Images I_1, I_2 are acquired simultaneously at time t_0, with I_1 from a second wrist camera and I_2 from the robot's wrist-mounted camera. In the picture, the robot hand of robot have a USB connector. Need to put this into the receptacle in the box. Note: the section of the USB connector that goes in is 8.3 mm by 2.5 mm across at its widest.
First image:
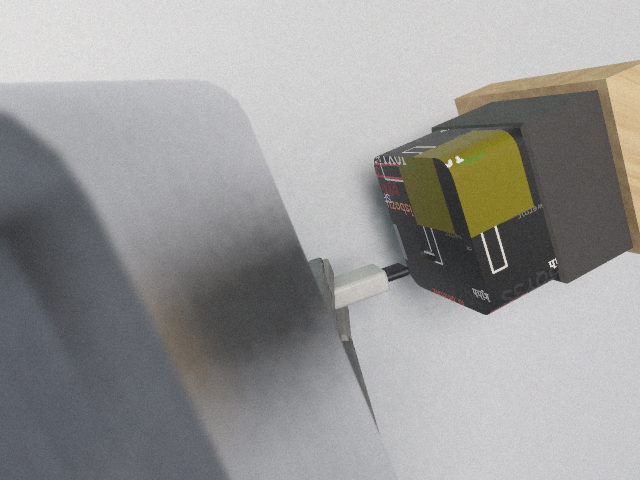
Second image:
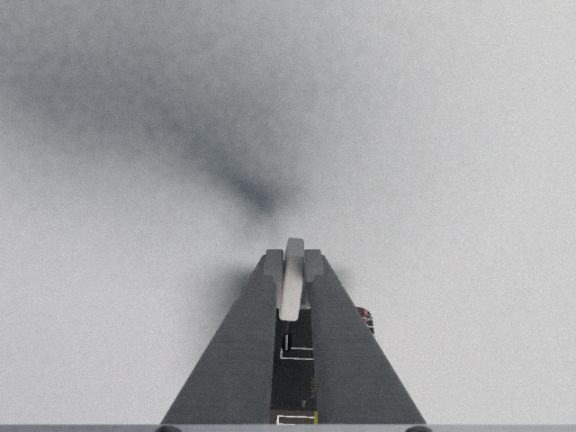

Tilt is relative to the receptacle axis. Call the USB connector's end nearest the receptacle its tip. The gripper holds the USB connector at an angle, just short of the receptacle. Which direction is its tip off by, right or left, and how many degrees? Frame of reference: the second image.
Left, 4.7 degrees
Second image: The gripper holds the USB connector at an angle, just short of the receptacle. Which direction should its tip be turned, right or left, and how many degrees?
Right, 4.7 degrees
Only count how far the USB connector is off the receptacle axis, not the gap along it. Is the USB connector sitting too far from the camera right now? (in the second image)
No
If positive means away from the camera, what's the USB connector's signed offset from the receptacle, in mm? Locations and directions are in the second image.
-1 mm
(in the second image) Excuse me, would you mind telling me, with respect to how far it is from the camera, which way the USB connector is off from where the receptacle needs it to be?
Too near the camera
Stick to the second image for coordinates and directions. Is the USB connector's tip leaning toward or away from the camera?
It's leaning toward the camera.
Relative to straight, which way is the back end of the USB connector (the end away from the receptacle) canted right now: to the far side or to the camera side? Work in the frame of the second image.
Far side
